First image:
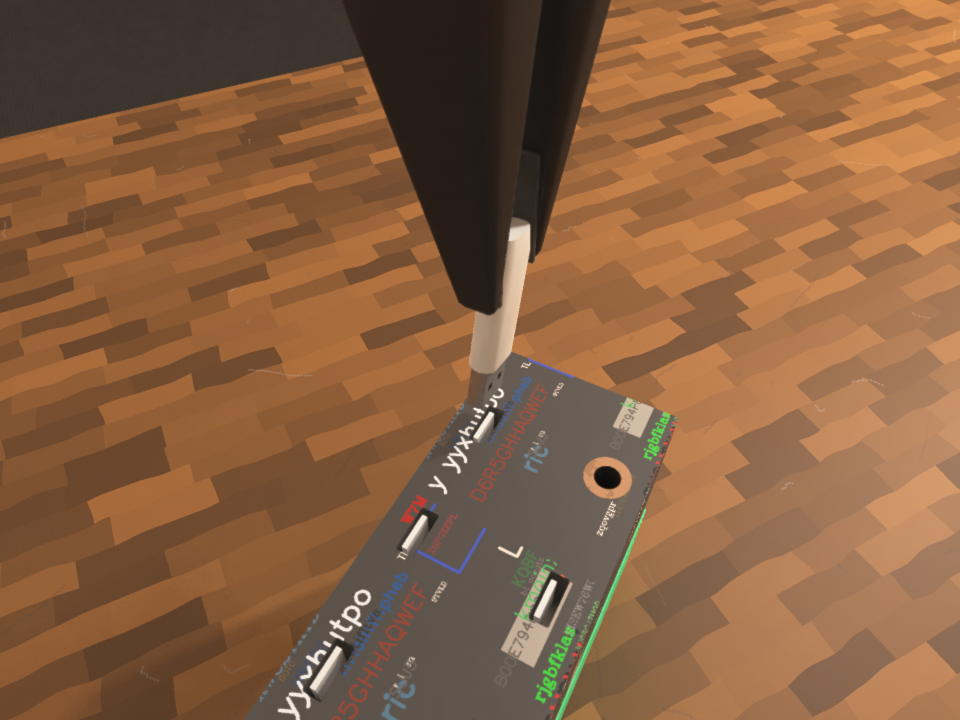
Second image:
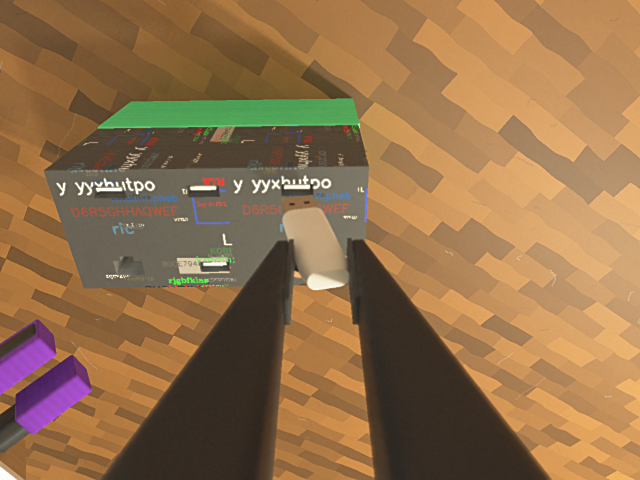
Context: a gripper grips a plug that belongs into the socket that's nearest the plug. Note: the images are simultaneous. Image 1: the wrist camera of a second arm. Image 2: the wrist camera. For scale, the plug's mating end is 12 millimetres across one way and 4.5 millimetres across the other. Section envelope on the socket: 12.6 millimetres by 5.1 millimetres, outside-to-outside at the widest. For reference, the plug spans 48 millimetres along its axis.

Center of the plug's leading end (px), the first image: [484, 394]
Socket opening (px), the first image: [486, 424]
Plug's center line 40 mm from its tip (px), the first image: [505, 260]
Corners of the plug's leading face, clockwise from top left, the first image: [487, 378], [502, 385], [481, 410], [465, 403]
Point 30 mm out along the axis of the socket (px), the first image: [488, 351]
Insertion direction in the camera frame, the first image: [0.00, 0.65, 0.76]
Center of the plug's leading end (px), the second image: [296, 201]
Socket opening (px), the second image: [297, 190]
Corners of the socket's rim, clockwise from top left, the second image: [280, 184], [313, 183], [313, 195], [281, 196]
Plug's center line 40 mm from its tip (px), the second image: [322, 263]
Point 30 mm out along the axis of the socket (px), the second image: [293, 228]
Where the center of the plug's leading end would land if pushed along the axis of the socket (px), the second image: [297, 187]
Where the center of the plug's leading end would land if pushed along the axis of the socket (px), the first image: [483, 422]

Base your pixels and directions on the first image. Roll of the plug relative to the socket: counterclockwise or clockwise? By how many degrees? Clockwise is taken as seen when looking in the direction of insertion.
0 degrees

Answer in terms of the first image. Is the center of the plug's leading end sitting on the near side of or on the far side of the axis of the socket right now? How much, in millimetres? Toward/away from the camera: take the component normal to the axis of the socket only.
Far side, 1 mm

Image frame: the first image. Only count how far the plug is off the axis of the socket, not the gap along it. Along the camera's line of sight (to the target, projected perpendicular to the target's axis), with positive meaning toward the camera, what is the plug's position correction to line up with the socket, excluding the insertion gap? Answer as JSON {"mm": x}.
{"mm": 1}

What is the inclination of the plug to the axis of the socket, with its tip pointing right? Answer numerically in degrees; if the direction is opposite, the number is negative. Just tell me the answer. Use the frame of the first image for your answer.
-6

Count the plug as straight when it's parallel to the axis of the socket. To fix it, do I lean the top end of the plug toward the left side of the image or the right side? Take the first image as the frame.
Left side

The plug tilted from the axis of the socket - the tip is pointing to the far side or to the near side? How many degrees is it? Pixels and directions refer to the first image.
Near side, 11 degrees

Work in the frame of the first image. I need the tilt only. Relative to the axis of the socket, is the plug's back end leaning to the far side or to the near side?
Far side

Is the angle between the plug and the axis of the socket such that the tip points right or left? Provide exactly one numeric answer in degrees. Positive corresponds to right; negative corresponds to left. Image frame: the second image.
-13
